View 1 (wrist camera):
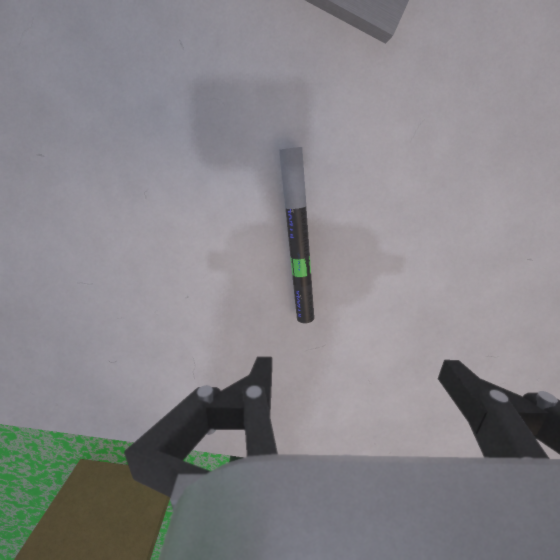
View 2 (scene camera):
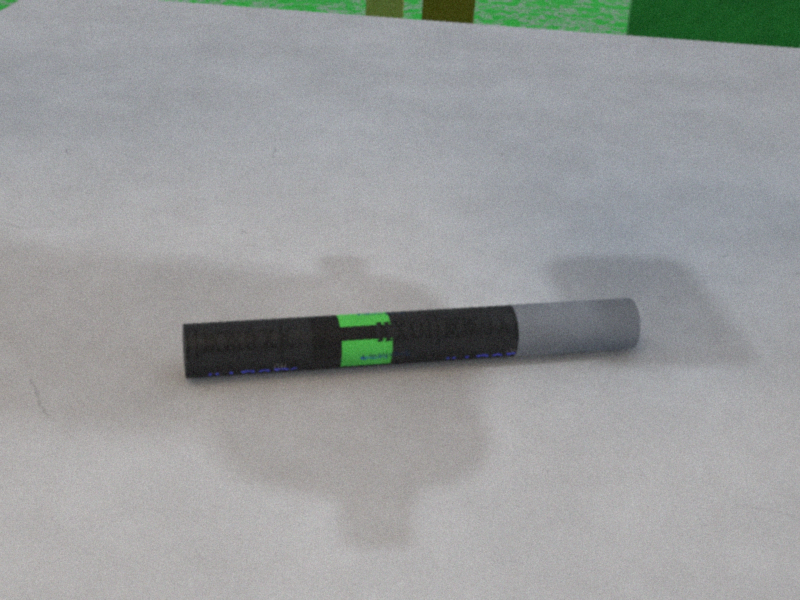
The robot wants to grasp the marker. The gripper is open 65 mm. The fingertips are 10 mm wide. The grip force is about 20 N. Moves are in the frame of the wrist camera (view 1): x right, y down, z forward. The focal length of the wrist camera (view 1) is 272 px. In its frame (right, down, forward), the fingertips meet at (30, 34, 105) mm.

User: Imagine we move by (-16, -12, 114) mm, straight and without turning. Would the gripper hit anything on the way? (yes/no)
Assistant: no

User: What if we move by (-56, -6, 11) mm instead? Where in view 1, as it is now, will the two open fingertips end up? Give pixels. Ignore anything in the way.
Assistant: (141, 343) and (293, 346)

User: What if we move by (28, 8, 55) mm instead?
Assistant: (321, 350) and (432, 352)

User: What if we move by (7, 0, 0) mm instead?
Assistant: (289, 366) and (457, 369)

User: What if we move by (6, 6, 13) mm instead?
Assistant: (287, 370) and (436, 373)

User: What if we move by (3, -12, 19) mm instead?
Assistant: (279, 328) and (421, 330)

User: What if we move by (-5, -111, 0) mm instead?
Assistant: (259, 80) and (428, 83)

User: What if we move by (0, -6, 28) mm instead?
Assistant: (273, 335) and (407, 337)

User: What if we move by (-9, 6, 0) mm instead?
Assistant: (248, 381) and (417, 384)
